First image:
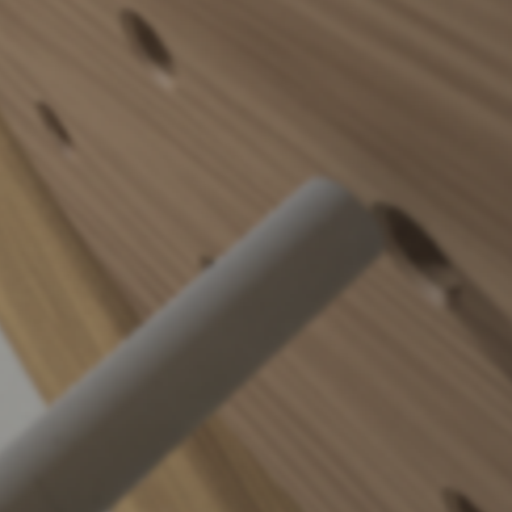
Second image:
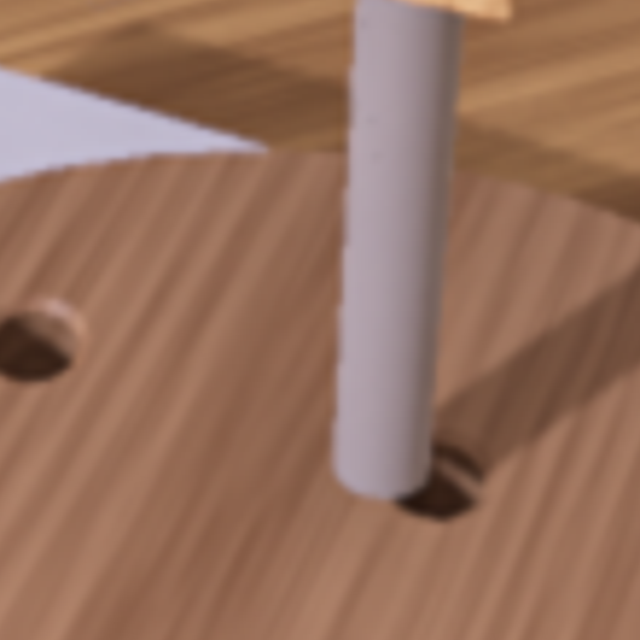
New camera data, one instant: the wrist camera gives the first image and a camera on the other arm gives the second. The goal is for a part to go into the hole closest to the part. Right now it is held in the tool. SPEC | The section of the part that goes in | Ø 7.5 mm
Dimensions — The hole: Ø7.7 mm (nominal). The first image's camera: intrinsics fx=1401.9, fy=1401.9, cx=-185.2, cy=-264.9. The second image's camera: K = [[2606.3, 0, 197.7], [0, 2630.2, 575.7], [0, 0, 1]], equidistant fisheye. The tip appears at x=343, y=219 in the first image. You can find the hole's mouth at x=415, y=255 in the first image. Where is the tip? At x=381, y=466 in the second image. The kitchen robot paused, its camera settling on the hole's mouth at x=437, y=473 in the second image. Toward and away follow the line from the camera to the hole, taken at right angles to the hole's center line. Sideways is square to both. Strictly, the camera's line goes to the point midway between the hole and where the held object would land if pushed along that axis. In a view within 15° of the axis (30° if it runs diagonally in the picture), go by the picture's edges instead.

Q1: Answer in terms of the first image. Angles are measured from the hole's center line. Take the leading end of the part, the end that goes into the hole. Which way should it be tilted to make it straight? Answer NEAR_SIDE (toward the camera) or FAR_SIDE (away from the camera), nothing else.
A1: NEAR_SIDE
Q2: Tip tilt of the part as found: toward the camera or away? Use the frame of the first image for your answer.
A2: As found, the tip is tilted 10° away from the camera.
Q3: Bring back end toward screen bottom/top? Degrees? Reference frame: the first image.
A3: Toward screen top, 6°
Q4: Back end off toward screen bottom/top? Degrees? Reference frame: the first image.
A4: Toward screen bottom, 6°
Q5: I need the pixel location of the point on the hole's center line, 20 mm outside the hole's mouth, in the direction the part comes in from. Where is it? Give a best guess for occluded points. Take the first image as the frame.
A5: x=214, y=397
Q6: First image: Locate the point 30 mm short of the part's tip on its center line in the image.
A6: x=72, y=464
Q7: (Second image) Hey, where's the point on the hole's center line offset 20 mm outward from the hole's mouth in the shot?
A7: x=456, y=306
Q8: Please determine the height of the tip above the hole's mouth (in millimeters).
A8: 3.3 mm
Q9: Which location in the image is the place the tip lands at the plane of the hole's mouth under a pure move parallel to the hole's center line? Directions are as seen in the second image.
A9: x=379, y=491
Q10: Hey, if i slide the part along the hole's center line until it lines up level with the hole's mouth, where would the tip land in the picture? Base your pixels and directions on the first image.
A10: x=374, y=197
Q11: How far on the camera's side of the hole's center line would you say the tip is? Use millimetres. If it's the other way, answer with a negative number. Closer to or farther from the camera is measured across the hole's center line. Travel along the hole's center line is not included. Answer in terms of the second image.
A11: 2.3
